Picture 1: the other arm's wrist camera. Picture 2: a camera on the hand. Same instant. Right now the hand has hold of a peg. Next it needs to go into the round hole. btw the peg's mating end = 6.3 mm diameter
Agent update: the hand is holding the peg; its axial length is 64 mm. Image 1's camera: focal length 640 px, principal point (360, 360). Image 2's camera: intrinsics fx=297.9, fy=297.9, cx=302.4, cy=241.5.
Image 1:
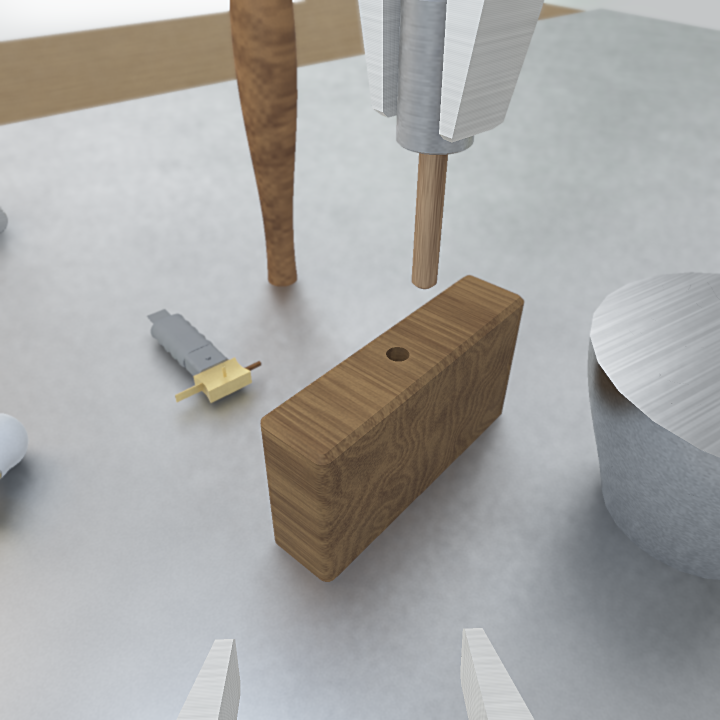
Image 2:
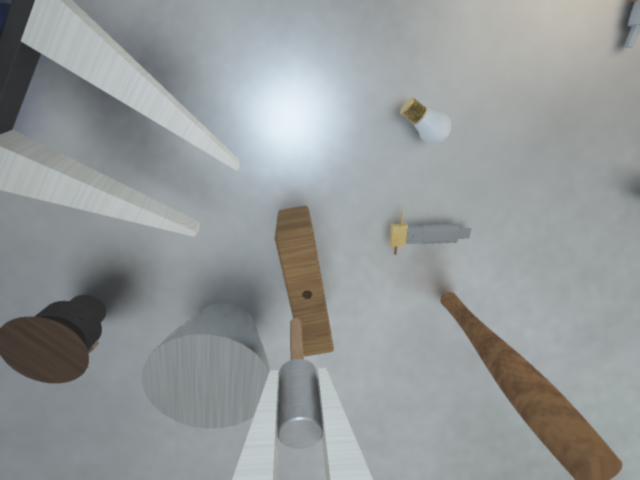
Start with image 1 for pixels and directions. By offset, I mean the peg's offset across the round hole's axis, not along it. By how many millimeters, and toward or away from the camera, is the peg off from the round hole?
5.6 mm toward the camera.
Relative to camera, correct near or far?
Far
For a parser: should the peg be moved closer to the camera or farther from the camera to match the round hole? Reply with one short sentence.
It should be moved farther from the camera.
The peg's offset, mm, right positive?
5.6 mm
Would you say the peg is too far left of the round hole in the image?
No
